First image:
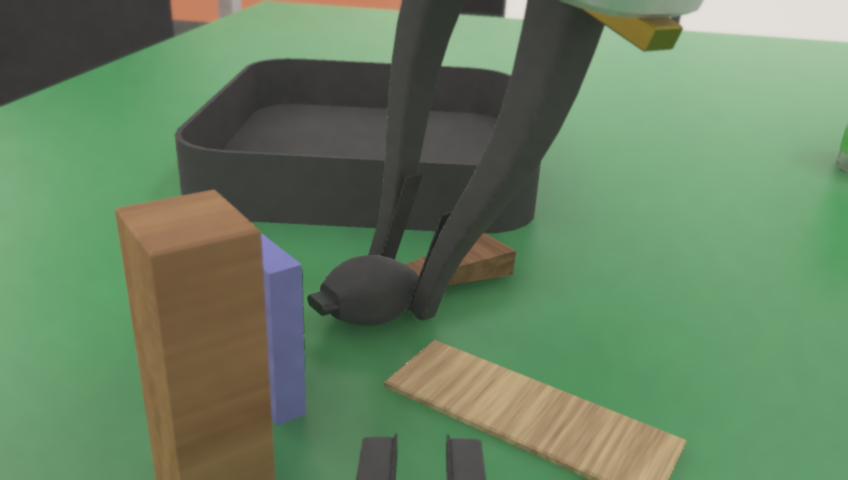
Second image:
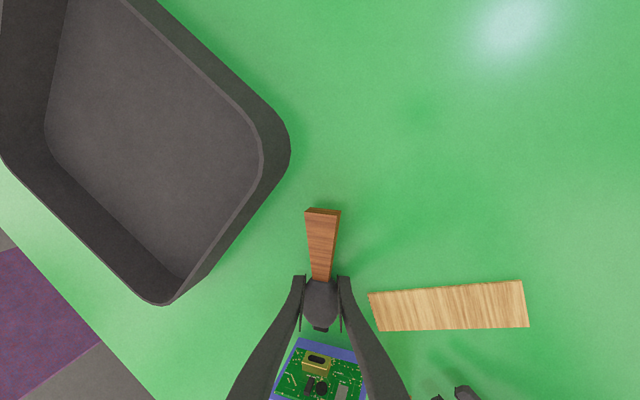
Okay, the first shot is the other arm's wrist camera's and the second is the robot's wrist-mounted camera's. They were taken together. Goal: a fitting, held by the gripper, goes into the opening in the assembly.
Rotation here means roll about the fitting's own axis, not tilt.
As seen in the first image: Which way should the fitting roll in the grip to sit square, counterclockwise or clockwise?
clockwise
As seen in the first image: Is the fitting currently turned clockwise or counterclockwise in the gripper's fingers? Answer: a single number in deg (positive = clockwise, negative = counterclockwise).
-17.6
